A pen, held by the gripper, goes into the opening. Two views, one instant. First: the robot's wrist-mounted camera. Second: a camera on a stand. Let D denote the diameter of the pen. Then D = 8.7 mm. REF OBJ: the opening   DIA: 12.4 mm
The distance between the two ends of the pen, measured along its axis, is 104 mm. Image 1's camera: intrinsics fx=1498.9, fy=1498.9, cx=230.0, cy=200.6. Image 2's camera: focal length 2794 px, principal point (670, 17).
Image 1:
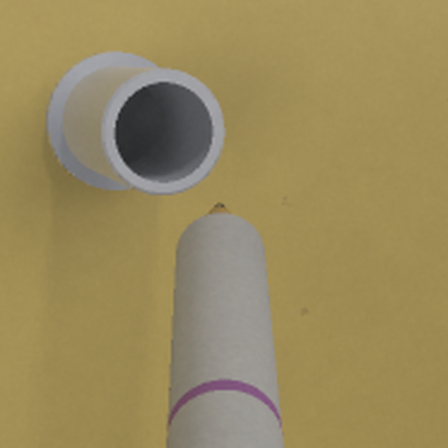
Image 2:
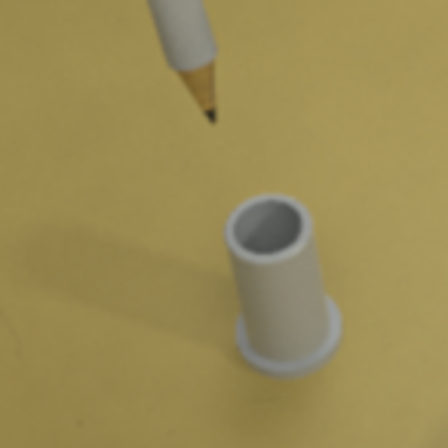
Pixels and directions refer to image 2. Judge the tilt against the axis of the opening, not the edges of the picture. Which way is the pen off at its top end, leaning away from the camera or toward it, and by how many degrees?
Away from the camera, 19.8°
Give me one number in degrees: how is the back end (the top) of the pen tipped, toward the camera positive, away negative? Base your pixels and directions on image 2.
-19.8°
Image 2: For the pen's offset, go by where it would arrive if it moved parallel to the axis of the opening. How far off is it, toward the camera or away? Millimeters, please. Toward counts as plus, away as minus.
-4 mm
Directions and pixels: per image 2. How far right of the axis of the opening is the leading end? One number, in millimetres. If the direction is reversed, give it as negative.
-5
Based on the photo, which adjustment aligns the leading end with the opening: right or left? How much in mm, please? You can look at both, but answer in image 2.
5 mm right
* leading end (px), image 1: (219, 206)
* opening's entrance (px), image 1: (164, 132)
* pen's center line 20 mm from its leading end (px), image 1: (221, 281)
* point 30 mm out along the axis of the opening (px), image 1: (228, 147)
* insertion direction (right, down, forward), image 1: [-0.26, -0.10, 0.96]
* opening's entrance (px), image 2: (267, 227)
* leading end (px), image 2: (213, 122)
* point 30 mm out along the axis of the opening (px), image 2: (245, 118)
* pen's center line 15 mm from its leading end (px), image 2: (189, 48)
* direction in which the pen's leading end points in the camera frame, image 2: [0.19, 0.85, 0.49]
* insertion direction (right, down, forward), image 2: [0.02, 0.67, 0.74]
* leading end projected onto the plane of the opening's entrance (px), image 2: (234, 218)
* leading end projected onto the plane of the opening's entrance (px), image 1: (163, 185)
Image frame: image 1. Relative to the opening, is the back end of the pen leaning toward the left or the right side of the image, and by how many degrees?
Toward the left side, 13.9 degrees
